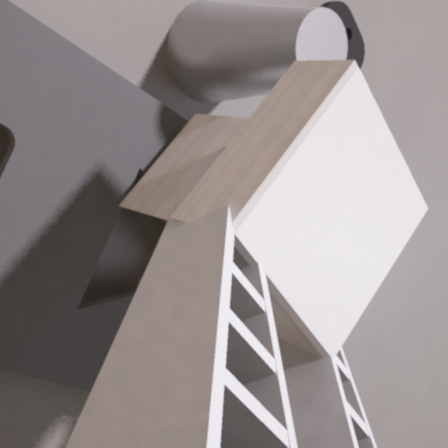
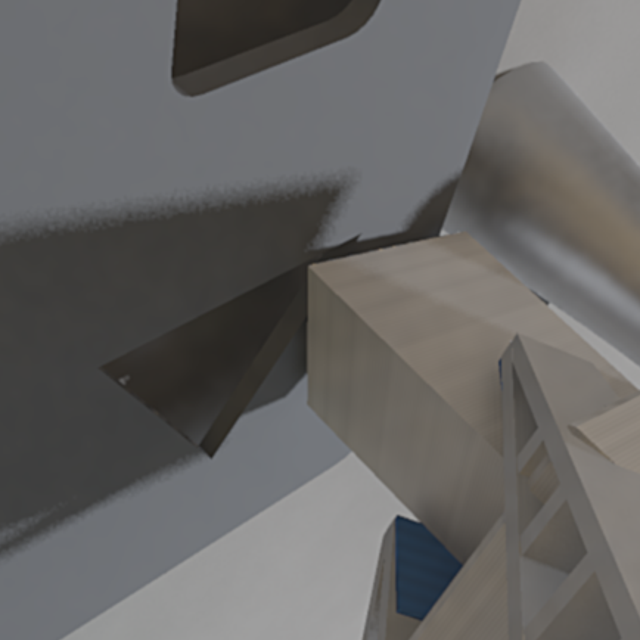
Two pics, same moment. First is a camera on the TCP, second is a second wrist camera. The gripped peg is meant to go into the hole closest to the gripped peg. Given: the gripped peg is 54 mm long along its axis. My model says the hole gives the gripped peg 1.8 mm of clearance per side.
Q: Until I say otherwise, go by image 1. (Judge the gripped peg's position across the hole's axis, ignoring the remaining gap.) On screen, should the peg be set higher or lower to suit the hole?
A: lower
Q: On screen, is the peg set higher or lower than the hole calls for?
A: higher
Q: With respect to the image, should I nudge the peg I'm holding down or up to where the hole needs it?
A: down
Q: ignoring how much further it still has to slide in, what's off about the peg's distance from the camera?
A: it's too far
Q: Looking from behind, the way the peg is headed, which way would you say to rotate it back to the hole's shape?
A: Counterclockwise.
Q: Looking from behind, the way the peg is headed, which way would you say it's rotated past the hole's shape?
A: Clockwise.
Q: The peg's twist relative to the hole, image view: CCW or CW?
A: CW
